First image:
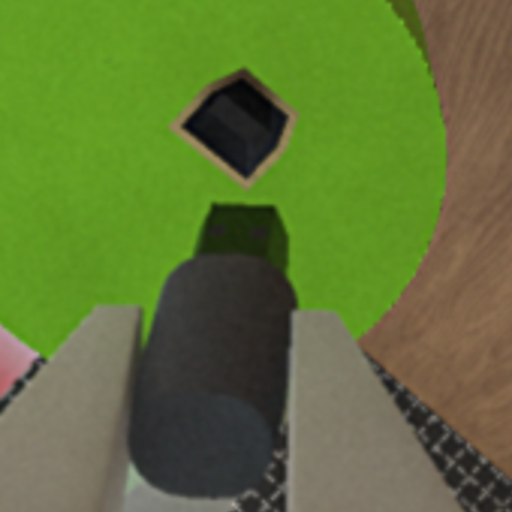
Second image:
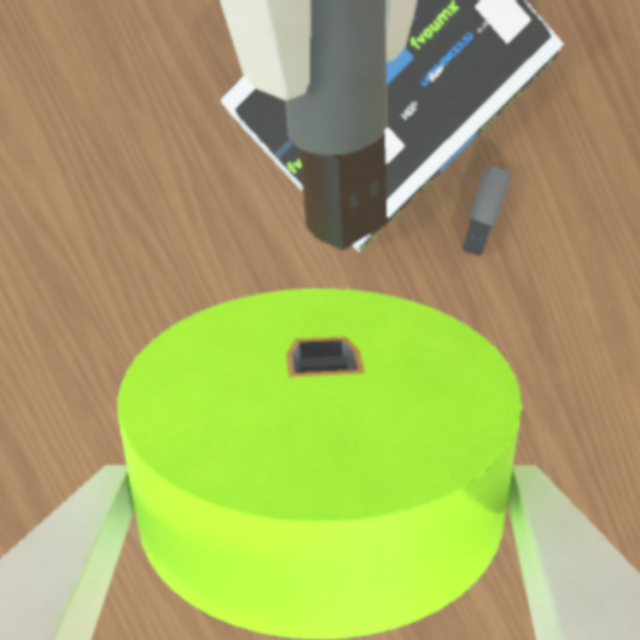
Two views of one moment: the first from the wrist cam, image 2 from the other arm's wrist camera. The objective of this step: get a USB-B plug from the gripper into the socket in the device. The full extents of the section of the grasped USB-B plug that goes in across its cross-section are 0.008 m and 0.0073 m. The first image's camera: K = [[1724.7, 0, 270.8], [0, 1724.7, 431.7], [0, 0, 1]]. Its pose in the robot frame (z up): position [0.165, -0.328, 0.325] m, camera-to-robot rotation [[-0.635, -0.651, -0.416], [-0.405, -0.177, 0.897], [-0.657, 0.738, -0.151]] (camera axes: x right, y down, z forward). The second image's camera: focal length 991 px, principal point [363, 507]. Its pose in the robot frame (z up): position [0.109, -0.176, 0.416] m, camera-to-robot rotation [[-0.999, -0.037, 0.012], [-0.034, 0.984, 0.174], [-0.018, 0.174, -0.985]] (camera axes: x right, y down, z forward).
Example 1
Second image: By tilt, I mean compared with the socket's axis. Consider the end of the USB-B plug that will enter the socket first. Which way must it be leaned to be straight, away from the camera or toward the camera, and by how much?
Toward the camera, 4°
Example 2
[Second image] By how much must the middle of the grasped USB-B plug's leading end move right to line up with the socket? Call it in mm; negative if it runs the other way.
-3
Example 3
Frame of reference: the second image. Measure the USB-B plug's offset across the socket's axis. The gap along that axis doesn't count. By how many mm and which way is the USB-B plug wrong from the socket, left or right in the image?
3 mm right
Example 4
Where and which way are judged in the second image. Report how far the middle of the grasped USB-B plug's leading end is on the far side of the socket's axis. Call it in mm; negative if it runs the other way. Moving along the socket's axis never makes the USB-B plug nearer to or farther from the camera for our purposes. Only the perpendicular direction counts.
-2
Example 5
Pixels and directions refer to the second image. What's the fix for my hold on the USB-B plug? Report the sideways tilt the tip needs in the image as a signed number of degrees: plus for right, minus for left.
-3°
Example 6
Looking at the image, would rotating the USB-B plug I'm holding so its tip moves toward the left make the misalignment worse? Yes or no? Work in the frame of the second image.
No
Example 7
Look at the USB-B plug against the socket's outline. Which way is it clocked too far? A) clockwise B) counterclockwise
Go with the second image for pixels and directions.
B
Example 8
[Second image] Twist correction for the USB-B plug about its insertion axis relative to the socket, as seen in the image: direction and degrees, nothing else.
clockwise 41°
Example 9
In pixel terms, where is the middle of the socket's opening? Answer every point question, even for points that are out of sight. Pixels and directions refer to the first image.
[239, 125]
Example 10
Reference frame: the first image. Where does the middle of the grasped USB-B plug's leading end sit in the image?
[243, 240]
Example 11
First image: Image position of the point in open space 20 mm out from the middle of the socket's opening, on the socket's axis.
[236, 214]
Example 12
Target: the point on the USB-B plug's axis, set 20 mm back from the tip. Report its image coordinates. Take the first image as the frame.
[219, 353]
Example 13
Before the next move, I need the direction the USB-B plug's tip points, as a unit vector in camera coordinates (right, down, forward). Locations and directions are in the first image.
[0.08, -0.54, 0.84]
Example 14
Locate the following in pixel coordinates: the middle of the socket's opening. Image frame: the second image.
[323, 356]
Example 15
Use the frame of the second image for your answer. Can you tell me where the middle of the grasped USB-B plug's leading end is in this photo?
[343, 229]
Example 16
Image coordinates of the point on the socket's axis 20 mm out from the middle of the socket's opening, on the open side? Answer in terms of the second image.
[322, 217]
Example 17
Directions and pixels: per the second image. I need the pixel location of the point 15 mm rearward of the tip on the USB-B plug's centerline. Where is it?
[336, 107]
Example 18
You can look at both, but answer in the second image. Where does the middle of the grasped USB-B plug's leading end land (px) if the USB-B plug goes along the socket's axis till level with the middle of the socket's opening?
[342, 362]
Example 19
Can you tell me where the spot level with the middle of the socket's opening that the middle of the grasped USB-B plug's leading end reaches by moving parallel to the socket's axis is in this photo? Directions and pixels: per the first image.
[246, 153]
